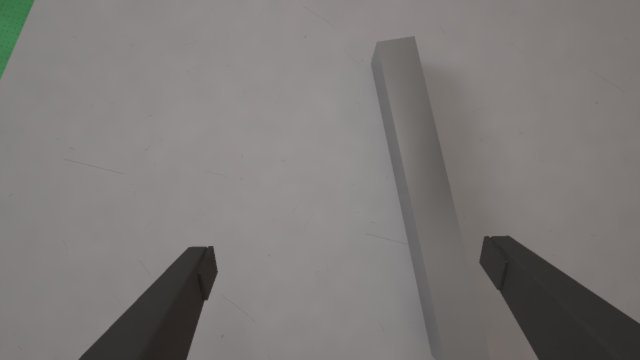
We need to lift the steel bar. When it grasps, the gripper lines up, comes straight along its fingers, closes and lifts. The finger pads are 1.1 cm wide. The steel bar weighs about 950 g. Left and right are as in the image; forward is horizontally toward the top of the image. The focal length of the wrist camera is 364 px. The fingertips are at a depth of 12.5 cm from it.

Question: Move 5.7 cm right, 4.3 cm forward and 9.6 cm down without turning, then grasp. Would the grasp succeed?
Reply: Yes.

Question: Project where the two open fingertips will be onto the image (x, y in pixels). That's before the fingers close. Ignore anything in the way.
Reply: (354, 182) and (499, 177)

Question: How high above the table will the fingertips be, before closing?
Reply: 0.9 cm

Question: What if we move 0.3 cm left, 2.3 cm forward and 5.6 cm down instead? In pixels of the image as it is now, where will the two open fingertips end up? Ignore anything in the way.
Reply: (243, 208) and (423, 202)

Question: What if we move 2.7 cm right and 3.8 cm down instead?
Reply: (299, 255) and (503, 248)

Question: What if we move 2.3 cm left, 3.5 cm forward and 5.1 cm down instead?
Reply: (202, 184) and (385, 177)

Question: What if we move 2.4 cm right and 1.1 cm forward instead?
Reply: (285, 227) and (546, 218)

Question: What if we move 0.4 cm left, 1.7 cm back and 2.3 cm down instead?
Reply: (220, 301) and (450, 293)
